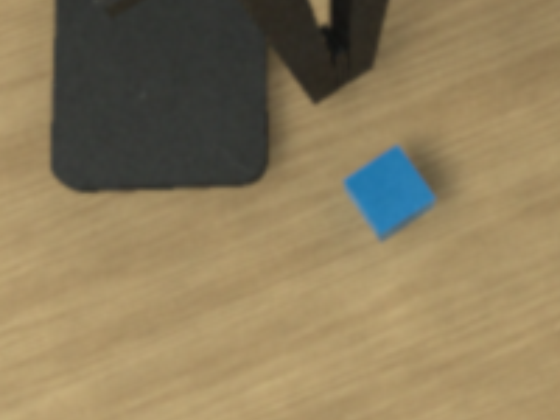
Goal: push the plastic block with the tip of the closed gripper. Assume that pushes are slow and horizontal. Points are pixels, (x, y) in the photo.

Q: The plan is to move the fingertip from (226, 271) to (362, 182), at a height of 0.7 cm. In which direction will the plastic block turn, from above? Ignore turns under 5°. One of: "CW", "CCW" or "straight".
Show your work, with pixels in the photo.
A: In the photo, it goes mostly right.
The center of mass is at (389, 194).
The push's line passes above the center of mass.
Pushing right, above the center of mass, turns it clockwise.
Answer: CW
